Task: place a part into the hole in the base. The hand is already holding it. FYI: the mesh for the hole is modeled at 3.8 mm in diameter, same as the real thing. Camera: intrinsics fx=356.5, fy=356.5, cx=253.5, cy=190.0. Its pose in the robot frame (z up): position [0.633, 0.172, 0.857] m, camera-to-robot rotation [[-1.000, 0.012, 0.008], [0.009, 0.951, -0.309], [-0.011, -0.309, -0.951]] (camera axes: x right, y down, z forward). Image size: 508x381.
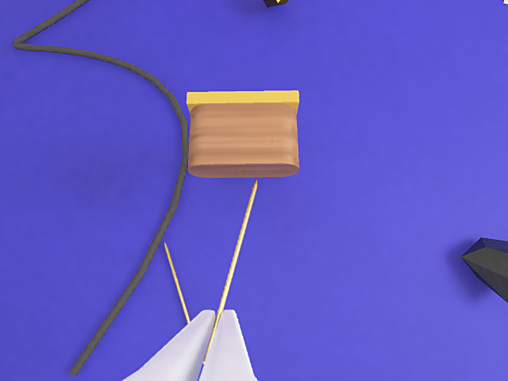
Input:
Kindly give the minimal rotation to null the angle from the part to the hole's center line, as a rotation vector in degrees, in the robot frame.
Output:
[-2, 0, 15]

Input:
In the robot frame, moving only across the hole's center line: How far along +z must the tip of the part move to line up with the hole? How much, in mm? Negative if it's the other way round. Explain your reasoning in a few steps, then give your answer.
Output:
Move right ≈ -7.3 mm, along [-1.00, 0.00, -0.02]
Move to the far side ≈ -0.3 mm, along [0.02, 0.00, -1.00]
z: -7.3 × -0.02 + -0.3 × -1.0 = 0.4 mm
Answer: 0.4

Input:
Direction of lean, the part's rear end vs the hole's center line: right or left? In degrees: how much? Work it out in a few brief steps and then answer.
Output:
Tip at [256, 179]
50 mm back along its center line: [225, 291]
If it were straight, that would be at [258, 296]
The difference has a component of 32.6 px left
At about 2.47 px/mm, that's 32.6 / 2.47 = 13.2 mm
Its rear end leans asin(13.2 / 50) = 15° that way, so its tip points right
Answer: Left, 15°

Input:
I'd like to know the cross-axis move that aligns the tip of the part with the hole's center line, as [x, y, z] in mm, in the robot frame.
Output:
[7.3, 0.0, 0.5]

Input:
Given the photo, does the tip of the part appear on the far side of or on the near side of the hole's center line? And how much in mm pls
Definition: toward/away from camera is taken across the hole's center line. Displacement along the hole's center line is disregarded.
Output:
Far side, 0.3 mm

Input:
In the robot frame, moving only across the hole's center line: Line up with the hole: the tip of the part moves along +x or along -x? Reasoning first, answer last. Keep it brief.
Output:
Move right ≈ -7.3 mm, along [-1.00, 0.00, -0.02]
Move to the far side ≈ -0.3 mm, along [0.02, 0.00, -1.00]
x: -7.3 × -1.0 + -0.3 × 0.02 = 7.3 mm
Answer: +x
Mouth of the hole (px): [240, 171]
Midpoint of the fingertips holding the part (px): [218, 315]
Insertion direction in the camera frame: [-0.01, -0.95, 0.31]
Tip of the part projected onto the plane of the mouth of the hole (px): [256, 171]
